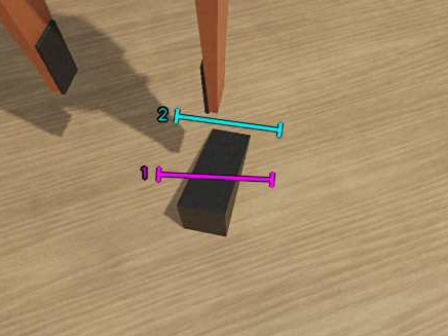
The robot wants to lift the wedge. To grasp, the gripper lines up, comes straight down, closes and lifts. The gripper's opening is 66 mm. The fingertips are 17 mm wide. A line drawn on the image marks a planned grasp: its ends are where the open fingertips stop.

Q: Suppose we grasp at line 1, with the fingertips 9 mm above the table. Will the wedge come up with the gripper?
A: Yes.
